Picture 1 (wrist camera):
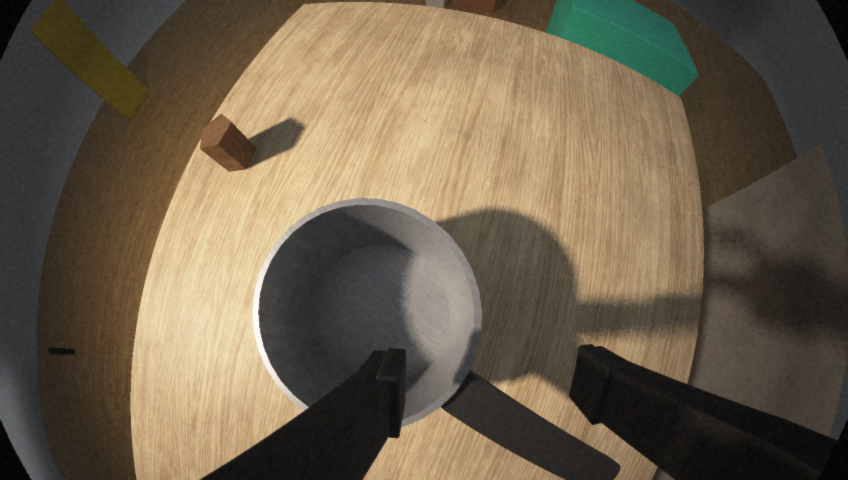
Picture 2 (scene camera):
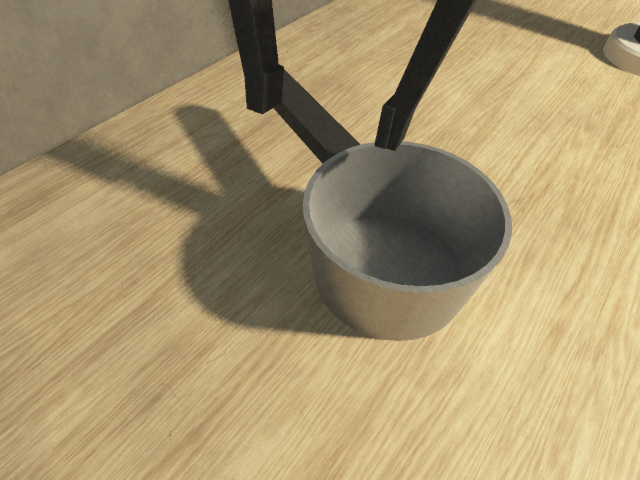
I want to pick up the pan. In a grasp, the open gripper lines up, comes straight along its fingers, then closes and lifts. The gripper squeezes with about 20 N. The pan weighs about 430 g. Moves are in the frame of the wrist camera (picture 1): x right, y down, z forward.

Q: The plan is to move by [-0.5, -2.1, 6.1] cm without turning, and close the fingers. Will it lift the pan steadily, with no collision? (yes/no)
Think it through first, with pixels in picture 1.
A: Open fingertips: [402, 293] and [518, 295]
Their height above the table: 2.9 cm
Way in: clear.
The fingers overlap it by 3.6 cm from their tips.
Width at the pads: 1.1 cm
Once gripped, the pads press on it about 15° from head-on.
Weight: about 430 g
Center of mass: [384, 324]
The pads can hold that.
Answer: yes

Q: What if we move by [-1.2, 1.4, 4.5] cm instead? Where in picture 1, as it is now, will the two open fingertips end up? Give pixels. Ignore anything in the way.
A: [387, 361] and [510, 363]

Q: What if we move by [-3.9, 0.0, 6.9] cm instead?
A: [349, 322] and [458, 328]
